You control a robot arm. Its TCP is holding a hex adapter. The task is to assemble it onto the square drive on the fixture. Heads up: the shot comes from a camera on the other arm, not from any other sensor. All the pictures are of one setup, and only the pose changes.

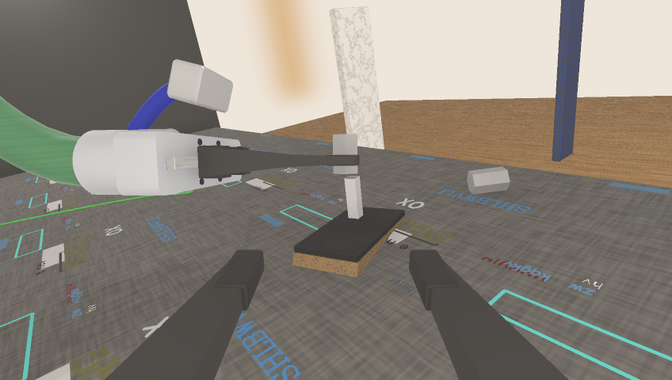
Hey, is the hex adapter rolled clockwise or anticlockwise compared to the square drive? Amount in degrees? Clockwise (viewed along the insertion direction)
Clockwise, 1 degree
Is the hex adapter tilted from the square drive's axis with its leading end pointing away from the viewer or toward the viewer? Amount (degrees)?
Toward, 10 degrees
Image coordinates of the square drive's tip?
(351, 177)
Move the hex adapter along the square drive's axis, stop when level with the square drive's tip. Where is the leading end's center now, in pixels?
(346, 179)

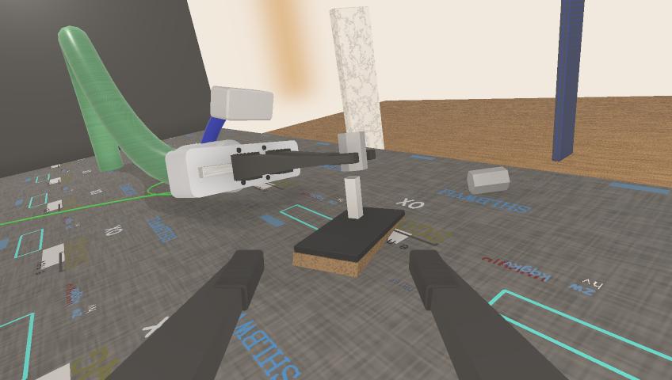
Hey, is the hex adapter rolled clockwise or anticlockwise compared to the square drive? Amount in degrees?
Clockwise, 24 degrees
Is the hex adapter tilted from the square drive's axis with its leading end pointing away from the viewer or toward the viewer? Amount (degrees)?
Toward, 8 degrees
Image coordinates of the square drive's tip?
(351, 177)
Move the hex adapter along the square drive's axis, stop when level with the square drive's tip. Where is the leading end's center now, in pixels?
(355, 175)

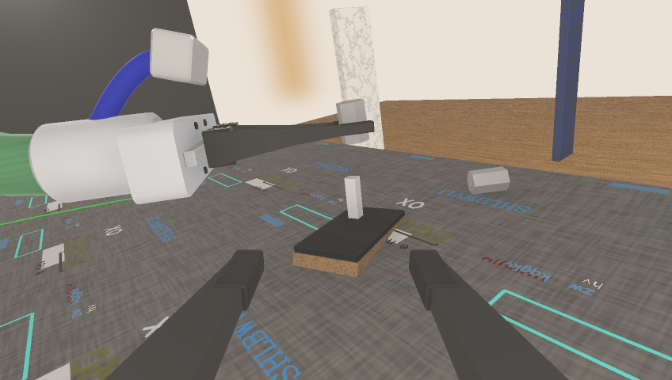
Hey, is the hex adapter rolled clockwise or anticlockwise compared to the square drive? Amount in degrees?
Anticlockwise, 14 degrees
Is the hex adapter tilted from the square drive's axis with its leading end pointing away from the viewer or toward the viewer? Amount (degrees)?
Away, 4 degrees
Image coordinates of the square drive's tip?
(351, 177)
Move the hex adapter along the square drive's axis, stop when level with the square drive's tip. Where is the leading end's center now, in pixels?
(359, 177)

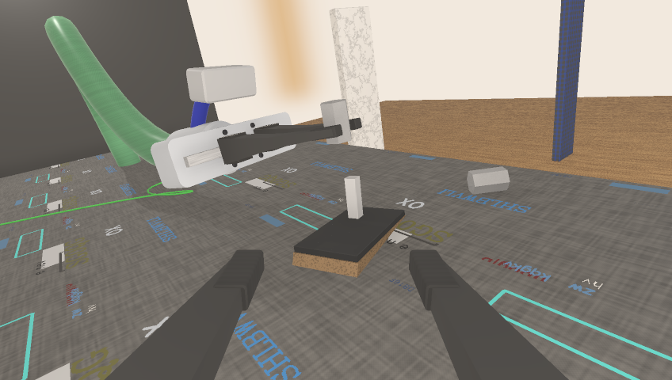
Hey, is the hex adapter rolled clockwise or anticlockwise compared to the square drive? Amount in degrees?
Clockwise, 4 degrees
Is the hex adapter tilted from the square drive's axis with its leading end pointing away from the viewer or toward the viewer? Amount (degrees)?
Away, 5 degrees
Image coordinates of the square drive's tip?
(351, 177)
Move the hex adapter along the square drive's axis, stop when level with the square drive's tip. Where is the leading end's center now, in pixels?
(343, 178)

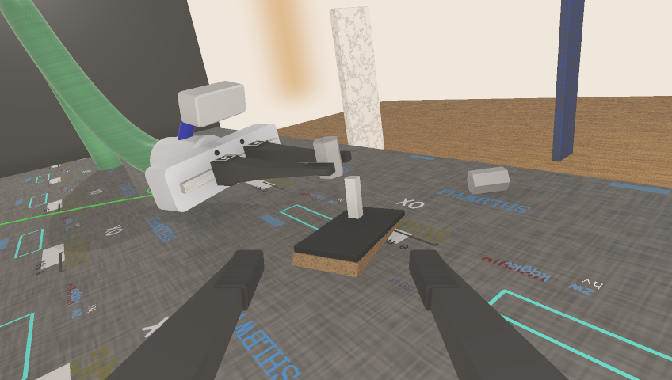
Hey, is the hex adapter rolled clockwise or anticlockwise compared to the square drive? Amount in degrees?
Clockwise, 4 degrees
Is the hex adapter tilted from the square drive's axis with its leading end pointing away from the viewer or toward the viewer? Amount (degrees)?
Away, 7 degrees
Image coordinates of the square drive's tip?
(351, 177)
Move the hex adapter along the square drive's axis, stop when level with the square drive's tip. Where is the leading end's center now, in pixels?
(332, 176)

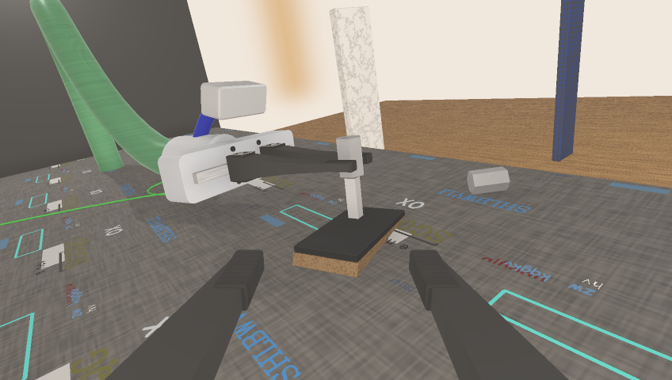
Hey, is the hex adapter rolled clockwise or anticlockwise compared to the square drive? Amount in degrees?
0 degrees
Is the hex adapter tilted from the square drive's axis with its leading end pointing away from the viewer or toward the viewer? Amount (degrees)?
0 degrees
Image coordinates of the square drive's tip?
(351, 177)
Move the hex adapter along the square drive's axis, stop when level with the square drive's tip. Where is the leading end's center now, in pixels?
(351, 177)

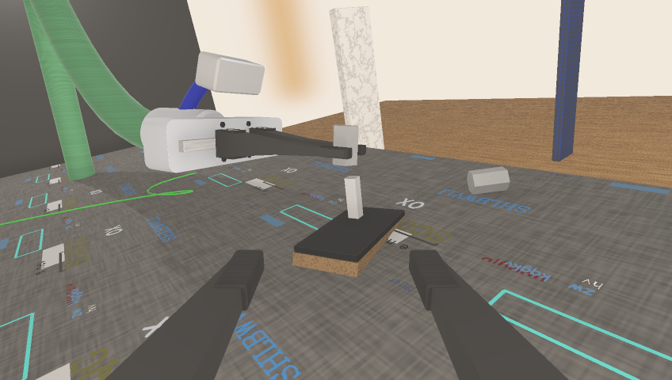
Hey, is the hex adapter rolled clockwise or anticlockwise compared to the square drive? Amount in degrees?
Anticlockwise, 4 degrees
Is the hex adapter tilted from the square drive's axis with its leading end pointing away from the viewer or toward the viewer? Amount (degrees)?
Toward, 3 degrees
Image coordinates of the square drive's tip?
(351, 177)
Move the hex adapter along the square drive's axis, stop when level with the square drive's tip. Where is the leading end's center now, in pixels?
(345, 178)

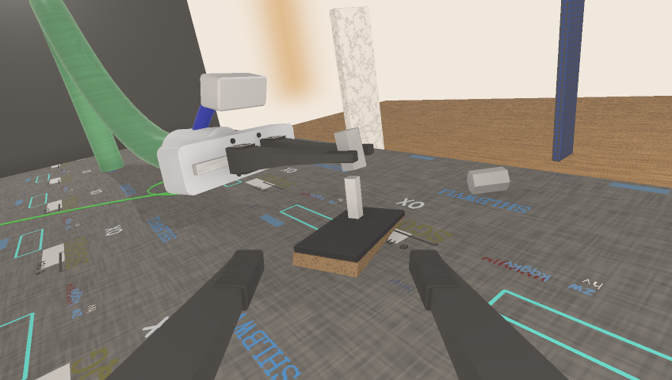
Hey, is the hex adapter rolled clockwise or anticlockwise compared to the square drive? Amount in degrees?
Clockwise, 5 degrees
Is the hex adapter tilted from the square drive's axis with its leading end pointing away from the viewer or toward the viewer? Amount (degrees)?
Toward, 3 degrees
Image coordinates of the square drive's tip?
(351, 177)
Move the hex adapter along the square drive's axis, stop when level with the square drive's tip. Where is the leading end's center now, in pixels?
(355, 177)
